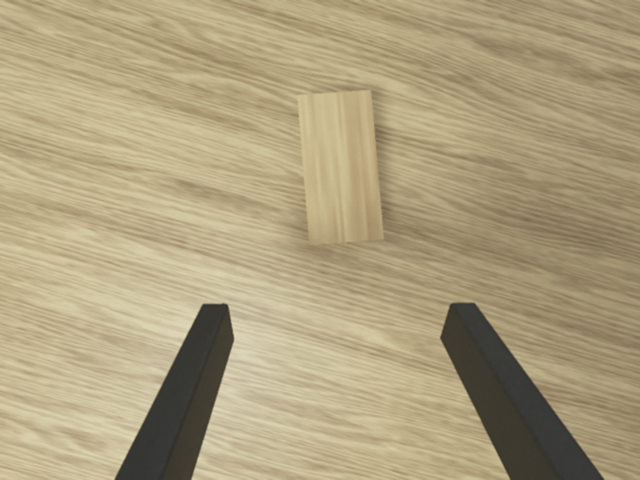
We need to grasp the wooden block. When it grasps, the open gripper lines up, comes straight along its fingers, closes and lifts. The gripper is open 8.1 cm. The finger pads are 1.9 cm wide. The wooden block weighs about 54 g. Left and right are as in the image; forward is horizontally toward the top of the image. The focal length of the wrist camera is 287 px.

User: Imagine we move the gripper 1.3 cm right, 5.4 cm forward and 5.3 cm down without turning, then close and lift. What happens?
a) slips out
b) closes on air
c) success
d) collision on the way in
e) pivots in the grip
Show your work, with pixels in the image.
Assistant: Open fingertips: [282, 201] and [423, 201]
Their height above the table: 1.9 cm
Way in: clear.
The fingers overlap it by 1.4 cm from their tips.
Width at the pads: 4.3 cm
Once gripped, the pads press on it about 10° from head-on.
Weight: about 54 g
Center of mass: [338, 173]
The pads can hold that.
Answer: c

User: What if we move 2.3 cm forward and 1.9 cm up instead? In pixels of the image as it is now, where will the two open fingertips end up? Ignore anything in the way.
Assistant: [216, 262] and [469, 262]

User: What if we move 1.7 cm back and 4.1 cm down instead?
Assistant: [254, 332] and [408, 331]
